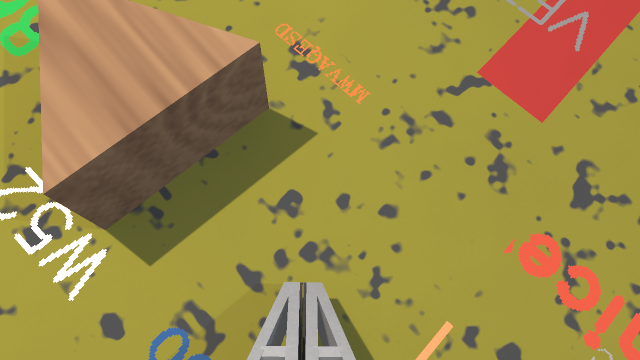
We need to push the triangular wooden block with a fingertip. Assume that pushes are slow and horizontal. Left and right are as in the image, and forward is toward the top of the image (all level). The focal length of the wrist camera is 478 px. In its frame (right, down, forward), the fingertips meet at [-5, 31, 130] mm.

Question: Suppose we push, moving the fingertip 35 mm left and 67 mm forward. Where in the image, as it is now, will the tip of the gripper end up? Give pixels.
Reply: [195, 76]

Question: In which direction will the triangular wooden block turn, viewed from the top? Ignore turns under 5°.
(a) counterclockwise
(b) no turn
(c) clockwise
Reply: a

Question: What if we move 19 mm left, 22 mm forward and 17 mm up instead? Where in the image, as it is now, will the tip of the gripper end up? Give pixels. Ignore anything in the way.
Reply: [227, 197]
